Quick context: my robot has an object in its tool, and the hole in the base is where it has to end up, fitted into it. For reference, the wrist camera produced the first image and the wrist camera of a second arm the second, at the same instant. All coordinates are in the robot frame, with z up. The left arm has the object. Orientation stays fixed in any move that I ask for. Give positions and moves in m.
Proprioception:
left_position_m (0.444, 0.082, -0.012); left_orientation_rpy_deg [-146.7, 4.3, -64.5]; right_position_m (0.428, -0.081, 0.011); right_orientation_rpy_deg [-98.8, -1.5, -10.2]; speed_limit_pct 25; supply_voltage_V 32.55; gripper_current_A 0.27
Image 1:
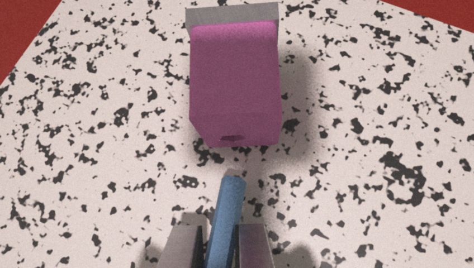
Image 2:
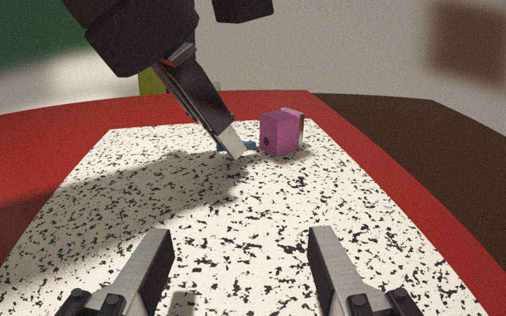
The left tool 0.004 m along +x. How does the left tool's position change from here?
(0.004, 0.000, 0.000)
